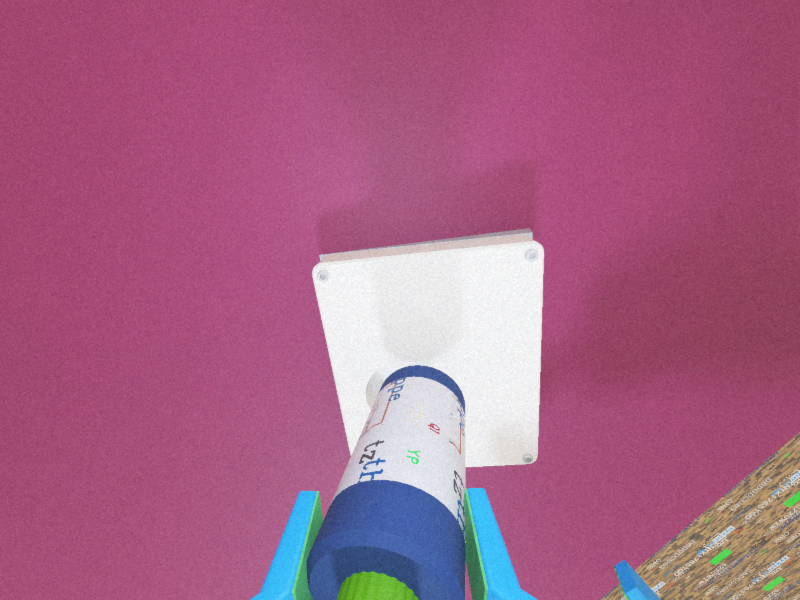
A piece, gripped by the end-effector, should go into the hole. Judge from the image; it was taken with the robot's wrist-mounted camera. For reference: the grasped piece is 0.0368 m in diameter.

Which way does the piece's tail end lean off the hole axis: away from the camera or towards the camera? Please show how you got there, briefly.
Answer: If it were straight, the piece would be seen about 37° from end-on
It's seen about 35° from end-on
Its tail end leans 37 - 35 = 2° towards the camera, so its leading end points away from the camera
Final answer: towards

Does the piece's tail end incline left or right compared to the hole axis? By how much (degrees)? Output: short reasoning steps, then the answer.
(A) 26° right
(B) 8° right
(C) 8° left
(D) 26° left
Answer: Leading end at [421, 401]
50 mm back along its center line: [400, 501]
If it were straight, that would be at [423, 510]
The difference has a component of 22.8 px left
At about 3.46 px/mm, that's 22.8 / 3.46 = 6.6 mm
Its tail end leans asin(6.6 / 50) = 8° that way, so its leading end points right
Final answer: C

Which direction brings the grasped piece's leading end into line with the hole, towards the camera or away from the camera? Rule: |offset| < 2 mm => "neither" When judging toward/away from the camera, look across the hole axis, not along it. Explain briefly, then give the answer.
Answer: Leading end at [421, 401], hole at [404, 395]
Gap along the axis ≈ 19.8 mm
Pushed straight in, it lands at [421, 375]
Its miss has a component of 20.8 px towards the camera
Scale that way ≈ 1.73 px/mm
Offset = 20.8 / 1.73 = 12.0 mm
Final answer: away
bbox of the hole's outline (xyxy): [365, 361, 443, 427]
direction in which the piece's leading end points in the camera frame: [0.18, -0.30, 0.94]
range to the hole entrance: 17.5 cm
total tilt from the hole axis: 8°
